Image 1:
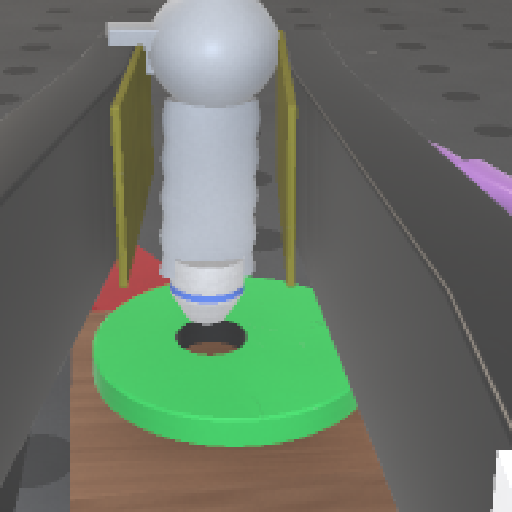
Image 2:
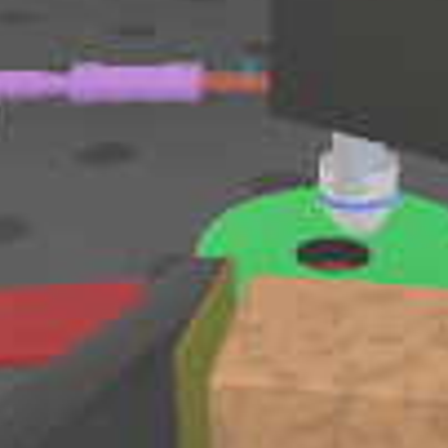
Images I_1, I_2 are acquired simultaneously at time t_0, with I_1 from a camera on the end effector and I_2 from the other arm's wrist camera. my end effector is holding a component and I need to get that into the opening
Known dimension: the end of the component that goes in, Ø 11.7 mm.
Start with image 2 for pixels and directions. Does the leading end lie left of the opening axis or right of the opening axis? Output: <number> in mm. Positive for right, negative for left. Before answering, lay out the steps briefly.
Leading end at (358, 225), opening at (333, 254)
Gap along the axis ≈ 6.2 mm
Pushed straight in, it lands at (357, 261)
Its miss has a component of 24.6 px right
Scale that way ≈ 6.46 px/mm
Offset = 24.6 / 6.46 = 3.8 mm
Answer: 3.8
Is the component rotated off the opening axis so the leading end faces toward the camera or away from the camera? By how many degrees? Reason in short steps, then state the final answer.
Leading end at (358, 225)
10 mm back along its center line: (358, 163)
If it were straight, that would be at (360, 164)
The difference has a component of 1.0 px away from the camera
At about 2.6 px/mm, that's 1.0 / 2.6 = 0.4 mm
Its top leans asin(0.4 / 10) = 2° that way, so its leading end points toward the camera
Answer: Toward, 2 deg
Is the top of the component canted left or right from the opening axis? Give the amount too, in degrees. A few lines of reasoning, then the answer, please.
Leading end at (358, 225)
10 mm back along its center line: (358, 163)
If it were straight, that would be at (360, 164)
The difference has a component of 2.1 px left
At about 6.75 px/mm, that's 2.1 / 6.75 = 0.3 mm
Its top leans asin(0.3 / 10) = 2° that way, so its leading end points right
Answer: Left, 2 deg
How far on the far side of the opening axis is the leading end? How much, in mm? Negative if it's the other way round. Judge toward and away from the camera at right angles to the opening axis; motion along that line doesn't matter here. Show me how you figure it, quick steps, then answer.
Image 2: leading end at (358, 225), opening at (333, 254)
Image 1: leading end at (206, 315), opening at (211, 336)
Let g be the gap along the axis, d the offset away from image 2's camera, and s the offset to the right in image 2
s ≈ 3.8 mm
In image 2 it looks 4.4 mm out along the axis: 0.89 g + 0.45 d - 0.01 s = 4.4
In image 1 it looks -0.8 mm across the axis (right is positive): 0.93 d + 0.37 s = -0.8
Solving: g = 6.2 mm, d = -2.4 mm
Answer: -2.4
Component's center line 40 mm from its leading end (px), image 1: (212, 71)
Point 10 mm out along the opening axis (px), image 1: (211, 281)
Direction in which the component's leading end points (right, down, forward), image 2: [-0.01, 0.89, 0.46]
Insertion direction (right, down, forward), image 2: [-0.05, 0.87, 0.50]
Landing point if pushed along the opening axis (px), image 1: (206, 350)
